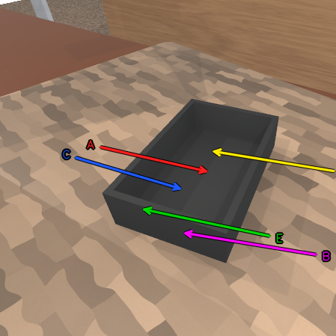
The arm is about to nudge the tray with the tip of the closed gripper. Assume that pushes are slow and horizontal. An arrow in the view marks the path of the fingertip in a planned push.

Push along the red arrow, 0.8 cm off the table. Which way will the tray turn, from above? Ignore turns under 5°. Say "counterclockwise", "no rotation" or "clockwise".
no rotation
